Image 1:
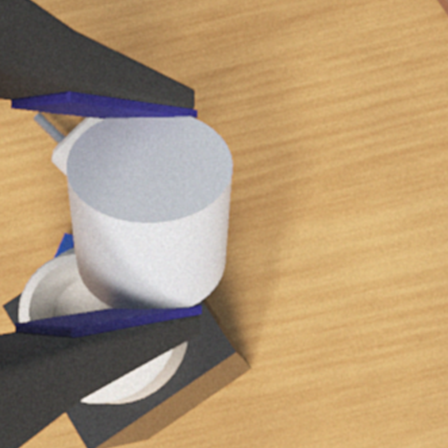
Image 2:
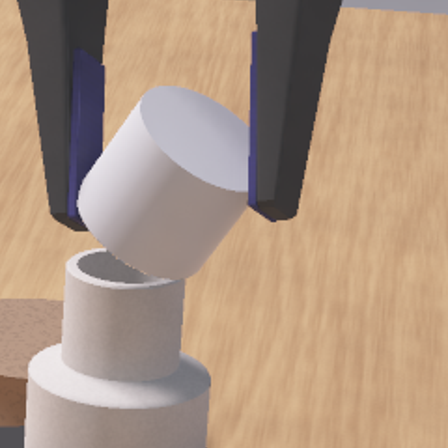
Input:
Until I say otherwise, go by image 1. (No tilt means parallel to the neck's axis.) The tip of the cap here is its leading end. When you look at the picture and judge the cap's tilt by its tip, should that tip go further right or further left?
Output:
The tip should go further right.
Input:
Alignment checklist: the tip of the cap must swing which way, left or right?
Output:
right
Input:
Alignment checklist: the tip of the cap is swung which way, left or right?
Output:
left
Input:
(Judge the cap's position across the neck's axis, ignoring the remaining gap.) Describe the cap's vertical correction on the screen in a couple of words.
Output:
Move it down
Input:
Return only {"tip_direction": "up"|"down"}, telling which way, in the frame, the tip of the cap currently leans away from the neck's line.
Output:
{"tip_direction": "down"}
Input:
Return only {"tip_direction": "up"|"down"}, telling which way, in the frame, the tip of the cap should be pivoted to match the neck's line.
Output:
{"tip_direction": "up"}
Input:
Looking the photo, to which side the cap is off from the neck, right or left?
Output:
Right
